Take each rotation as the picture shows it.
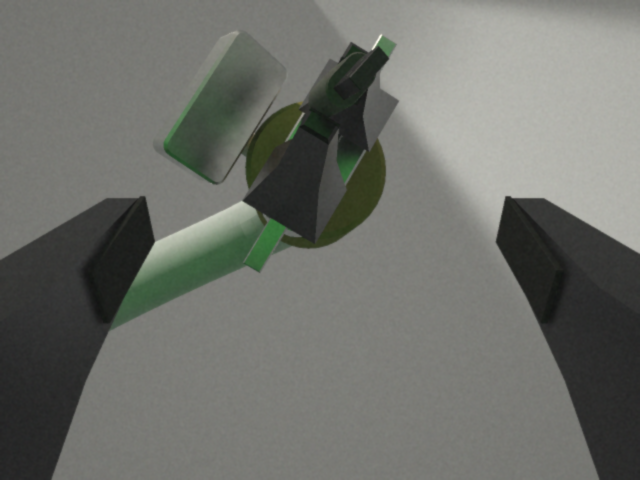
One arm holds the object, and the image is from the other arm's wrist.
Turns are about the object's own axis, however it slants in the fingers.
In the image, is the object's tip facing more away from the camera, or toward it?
toward
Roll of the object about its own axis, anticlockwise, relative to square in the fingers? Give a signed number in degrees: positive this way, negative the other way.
-11
